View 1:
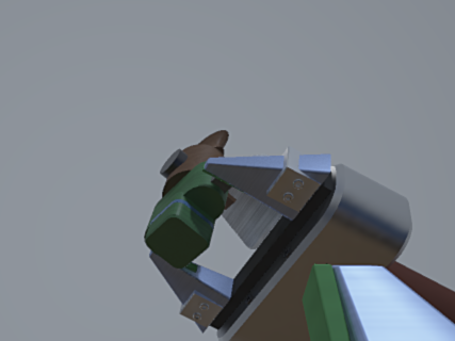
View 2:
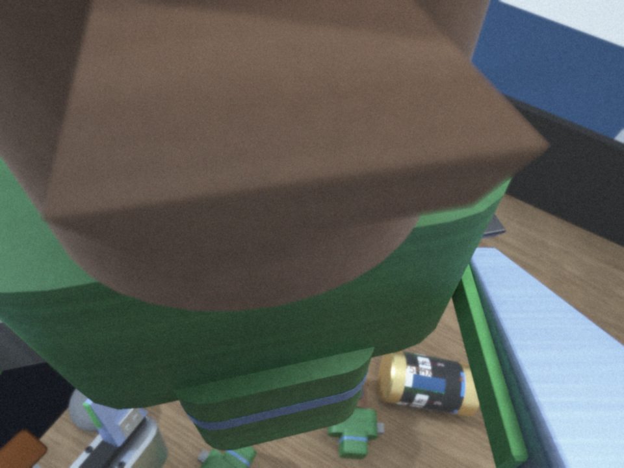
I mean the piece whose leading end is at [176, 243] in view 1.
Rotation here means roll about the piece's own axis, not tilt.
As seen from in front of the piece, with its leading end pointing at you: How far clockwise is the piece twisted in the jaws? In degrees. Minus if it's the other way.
13.3
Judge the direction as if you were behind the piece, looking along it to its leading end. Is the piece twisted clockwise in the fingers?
no
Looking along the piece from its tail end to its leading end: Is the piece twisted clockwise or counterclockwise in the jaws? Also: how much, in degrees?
13.3° counterclockwise
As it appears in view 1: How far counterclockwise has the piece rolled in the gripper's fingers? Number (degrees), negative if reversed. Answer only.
-13.3
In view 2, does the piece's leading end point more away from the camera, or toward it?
away
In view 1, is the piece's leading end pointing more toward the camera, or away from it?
toward
